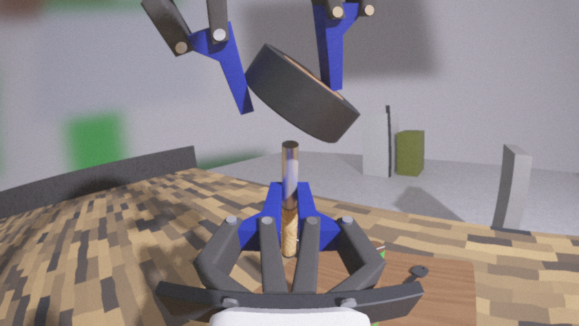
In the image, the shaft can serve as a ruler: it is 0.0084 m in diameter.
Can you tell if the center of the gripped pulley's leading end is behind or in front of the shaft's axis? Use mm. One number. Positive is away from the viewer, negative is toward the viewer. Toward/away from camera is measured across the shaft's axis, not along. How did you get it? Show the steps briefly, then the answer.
Leading end at (292,105), shaft at (290,144)
Gap along the axis ≈ 15.9 mm
Pushed straight on, it lands at (291,134)
Its miss has a component of 10.0 px away from the viewer
Scale that way ≈ 0.92 px/mm
Offset = 10.0 / 0.92 = 10.9 mm
Final answer: 10.9

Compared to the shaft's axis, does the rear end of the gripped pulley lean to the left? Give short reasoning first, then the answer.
Leading end at (292,105)
10 mm back along its center line: (304,89)
If it were straight, that would be at (292,86)
The difference has a component of 11.8 px to the right
At about 2.08 px/mm, that's 11.8 / 2.08 = 5.7 mm
Its rear end leans asin(5.7 / 10) = 35° that way, so its leading end points to the left
Final answer: no

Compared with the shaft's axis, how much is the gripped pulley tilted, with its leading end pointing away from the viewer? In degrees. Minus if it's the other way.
-4

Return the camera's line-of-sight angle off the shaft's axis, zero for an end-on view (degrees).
61

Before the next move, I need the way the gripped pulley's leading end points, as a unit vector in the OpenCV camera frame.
[-0.58, 0.70, 0.41]
